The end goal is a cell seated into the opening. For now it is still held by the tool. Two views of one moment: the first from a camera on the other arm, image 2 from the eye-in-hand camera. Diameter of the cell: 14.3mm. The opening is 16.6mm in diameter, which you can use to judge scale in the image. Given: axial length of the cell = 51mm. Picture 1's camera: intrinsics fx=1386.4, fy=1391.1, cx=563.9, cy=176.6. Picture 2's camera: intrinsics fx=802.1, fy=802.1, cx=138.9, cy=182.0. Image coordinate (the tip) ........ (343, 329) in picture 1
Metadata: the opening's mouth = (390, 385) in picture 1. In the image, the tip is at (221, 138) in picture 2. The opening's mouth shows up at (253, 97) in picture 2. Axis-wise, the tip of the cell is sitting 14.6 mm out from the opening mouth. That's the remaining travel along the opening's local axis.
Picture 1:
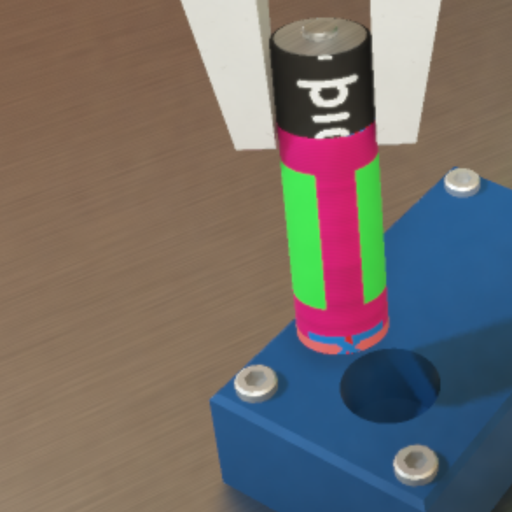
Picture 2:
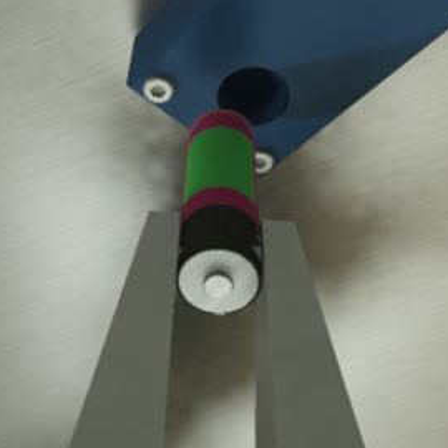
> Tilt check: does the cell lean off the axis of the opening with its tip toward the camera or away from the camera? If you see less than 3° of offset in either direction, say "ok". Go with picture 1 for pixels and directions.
toward

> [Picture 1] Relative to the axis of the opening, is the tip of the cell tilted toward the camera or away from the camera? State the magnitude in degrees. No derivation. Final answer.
toward, 10°

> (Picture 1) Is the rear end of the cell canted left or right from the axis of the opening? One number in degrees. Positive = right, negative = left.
0

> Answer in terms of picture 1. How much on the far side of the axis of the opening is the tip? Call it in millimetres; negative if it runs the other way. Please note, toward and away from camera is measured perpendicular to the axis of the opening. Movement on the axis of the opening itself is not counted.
-0.7
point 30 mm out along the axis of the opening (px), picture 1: (384, 250)
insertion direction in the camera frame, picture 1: [-0.05, 0.77, 0.63]
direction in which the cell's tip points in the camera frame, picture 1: [-0.01, 0.87, 0.49]
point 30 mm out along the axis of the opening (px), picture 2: (255, 184)
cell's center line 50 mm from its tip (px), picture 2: (218, 282)
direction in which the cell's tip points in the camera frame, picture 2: [0.10, -0.52, 0.85]
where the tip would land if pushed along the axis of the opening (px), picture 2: (222, 98)
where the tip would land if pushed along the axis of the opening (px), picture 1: (347, 391)

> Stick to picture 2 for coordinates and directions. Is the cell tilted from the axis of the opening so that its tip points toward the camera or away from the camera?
away

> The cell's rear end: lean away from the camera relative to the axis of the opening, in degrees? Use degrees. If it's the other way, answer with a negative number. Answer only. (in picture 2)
-10
